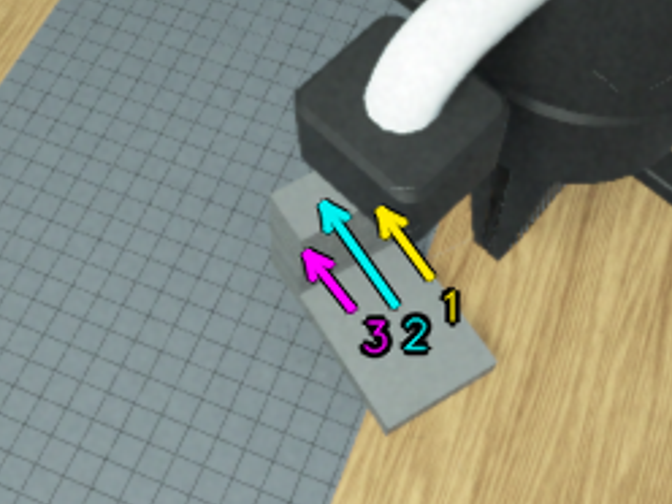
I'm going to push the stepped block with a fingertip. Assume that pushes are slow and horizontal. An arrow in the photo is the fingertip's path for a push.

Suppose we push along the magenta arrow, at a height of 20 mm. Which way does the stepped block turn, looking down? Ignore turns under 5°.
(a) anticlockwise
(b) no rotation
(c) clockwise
c
